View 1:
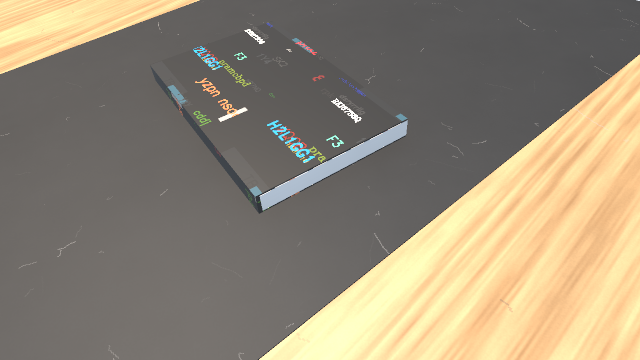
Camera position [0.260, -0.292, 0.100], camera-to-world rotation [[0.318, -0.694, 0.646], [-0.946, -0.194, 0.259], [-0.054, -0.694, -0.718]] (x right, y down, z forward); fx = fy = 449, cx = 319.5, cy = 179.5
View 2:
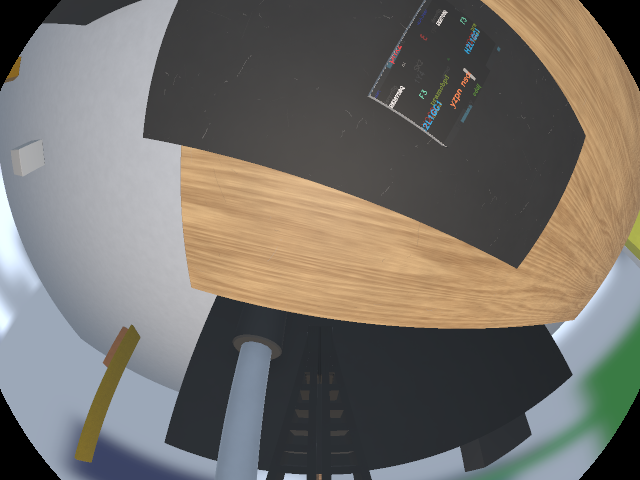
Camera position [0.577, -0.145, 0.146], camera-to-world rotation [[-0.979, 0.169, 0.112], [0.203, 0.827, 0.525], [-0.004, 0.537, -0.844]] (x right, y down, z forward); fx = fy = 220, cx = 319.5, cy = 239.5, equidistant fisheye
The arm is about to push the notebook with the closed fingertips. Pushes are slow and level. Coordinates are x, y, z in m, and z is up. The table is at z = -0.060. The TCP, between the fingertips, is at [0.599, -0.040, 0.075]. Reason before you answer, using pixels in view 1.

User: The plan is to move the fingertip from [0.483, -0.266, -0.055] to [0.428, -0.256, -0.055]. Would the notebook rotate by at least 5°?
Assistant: Center of mass: [267, 97]
Path: [412, 90] to [373, 149]
Looking along the push, its line passes 0.074 m left of the center of mass.
Pushing on the left turns it clockwise.
Answer: Yes
